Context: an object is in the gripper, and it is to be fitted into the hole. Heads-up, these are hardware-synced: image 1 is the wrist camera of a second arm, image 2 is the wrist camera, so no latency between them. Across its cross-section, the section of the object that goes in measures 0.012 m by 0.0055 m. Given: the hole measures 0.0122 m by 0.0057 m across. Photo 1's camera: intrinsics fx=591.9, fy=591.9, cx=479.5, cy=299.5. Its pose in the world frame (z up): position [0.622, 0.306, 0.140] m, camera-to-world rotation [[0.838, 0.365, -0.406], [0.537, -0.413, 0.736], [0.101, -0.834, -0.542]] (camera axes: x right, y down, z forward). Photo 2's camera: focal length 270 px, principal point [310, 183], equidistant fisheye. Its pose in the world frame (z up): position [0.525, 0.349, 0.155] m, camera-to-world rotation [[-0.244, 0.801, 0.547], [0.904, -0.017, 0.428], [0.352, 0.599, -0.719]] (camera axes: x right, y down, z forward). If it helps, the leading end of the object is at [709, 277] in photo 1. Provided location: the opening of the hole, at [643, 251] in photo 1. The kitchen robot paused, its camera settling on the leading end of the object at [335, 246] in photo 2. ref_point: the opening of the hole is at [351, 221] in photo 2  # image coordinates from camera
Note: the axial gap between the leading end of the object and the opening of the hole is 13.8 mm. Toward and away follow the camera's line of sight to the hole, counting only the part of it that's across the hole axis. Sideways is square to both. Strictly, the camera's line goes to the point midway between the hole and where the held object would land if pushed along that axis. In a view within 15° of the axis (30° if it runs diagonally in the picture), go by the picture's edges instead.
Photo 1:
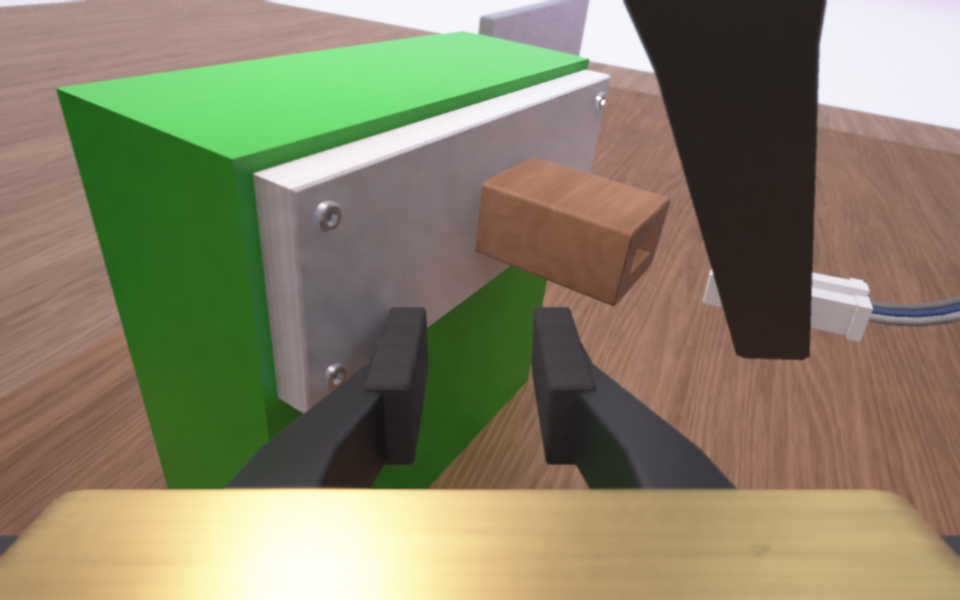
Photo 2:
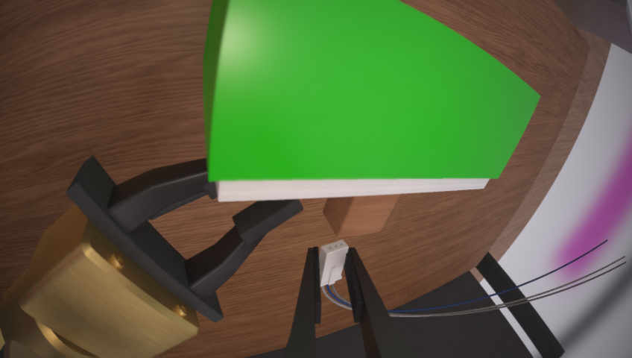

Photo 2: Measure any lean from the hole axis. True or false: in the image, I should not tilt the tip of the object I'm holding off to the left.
True
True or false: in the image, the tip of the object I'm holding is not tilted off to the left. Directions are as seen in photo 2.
False
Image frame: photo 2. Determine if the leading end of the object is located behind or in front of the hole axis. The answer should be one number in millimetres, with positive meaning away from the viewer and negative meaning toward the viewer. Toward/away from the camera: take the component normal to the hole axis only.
-3.9
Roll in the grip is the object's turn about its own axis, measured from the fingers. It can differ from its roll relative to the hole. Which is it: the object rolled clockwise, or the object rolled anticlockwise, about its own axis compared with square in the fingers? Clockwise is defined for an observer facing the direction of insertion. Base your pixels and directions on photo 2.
clockwise
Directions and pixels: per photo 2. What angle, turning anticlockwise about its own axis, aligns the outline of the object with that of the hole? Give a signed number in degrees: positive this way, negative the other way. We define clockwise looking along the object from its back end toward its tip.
6
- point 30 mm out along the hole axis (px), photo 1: [801, 306]
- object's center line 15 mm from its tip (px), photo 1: [798, 296]
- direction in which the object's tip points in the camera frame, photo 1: [-0.91, -0.23, 0.35]
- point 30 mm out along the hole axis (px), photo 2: [331, 263]
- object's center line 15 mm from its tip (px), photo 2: [330, 267]
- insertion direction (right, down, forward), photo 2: [0.24, -0.80, -0.55]
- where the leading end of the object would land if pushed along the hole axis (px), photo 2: [344, 224]
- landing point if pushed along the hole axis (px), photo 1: [638, 252]
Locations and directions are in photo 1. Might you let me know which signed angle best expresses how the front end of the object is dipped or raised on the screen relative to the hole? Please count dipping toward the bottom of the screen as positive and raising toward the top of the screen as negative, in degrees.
+8°
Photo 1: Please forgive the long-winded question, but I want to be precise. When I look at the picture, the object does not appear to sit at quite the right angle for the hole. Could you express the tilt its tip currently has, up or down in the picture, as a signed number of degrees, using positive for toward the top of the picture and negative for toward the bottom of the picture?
-8°
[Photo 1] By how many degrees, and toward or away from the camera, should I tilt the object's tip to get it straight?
4 degrees, away from the camera.
